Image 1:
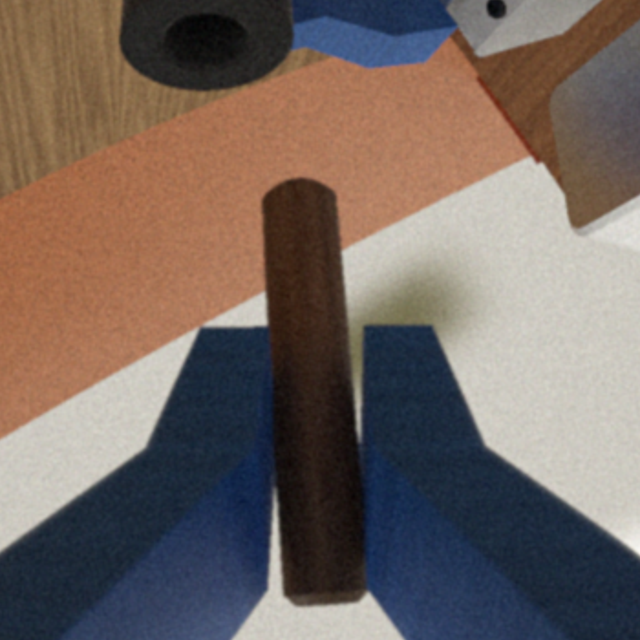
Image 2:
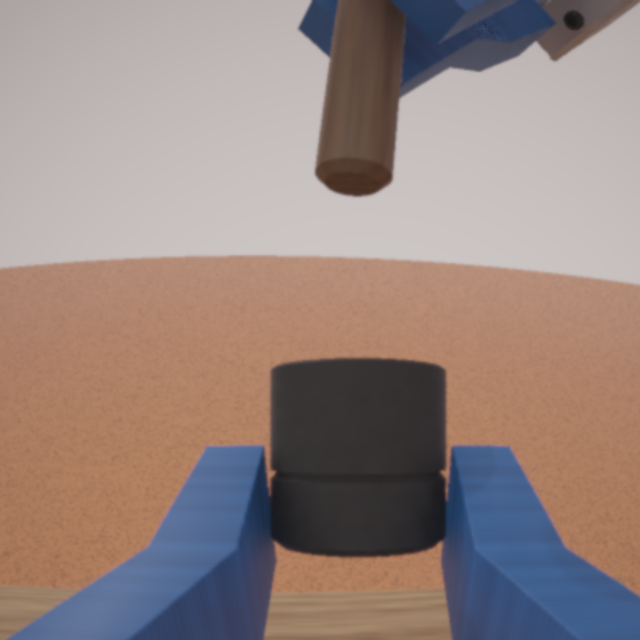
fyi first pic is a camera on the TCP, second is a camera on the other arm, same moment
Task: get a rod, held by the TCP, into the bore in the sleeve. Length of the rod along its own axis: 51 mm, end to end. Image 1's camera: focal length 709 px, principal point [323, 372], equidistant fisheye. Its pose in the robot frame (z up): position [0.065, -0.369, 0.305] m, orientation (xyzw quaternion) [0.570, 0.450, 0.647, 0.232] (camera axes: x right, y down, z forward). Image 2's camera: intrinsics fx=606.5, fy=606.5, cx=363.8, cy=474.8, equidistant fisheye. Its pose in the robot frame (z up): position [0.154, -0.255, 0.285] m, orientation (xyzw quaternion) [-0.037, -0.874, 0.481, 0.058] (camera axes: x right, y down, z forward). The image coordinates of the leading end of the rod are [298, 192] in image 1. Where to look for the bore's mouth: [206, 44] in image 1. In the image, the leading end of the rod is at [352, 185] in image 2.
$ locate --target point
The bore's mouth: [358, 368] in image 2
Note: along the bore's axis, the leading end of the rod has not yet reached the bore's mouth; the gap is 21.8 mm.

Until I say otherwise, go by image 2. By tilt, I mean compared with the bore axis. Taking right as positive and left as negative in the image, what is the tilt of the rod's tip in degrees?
-5°
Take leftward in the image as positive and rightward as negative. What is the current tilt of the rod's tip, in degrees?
5°
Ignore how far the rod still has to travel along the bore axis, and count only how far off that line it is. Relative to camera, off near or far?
Near
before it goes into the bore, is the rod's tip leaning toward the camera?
yes
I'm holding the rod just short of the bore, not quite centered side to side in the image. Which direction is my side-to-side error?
Leftward.
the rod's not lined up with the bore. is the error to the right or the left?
to the left
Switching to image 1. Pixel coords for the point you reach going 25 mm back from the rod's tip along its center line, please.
[311, 376]
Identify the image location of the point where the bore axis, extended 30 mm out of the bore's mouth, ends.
[207, 242]
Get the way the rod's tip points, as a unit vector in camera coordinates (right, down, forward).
[-0.07, -0.96, 0.29]
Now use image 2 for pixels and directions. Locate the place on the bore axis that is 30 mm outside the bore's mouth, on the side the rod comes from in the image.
[358, 168]
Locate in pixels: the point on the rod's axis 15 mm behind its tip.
[363, 88]
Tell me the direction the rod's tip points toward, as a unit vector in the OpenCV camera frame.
[-0.08, 1.00, 0.03]
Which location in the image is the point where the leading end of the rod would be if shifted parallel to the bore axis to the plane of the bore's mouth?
[352, 356]
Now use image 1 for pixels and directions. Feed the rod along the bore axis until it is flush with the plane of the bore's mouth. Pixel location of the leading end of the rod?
[289, 59]
